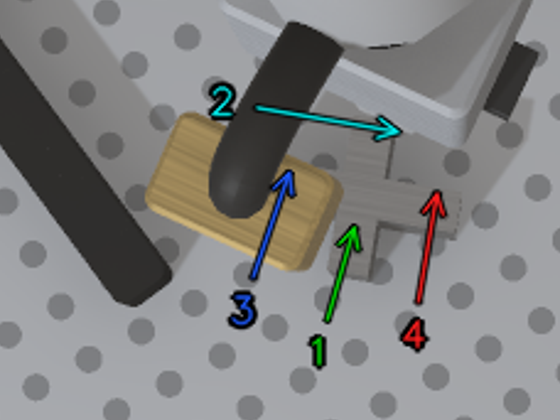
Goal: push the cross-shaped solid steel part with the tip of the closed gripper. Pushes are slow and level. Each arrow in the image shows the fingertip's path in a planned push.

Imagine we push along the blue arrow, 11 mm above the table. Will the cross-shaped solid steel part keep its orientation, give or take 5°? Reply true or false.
false
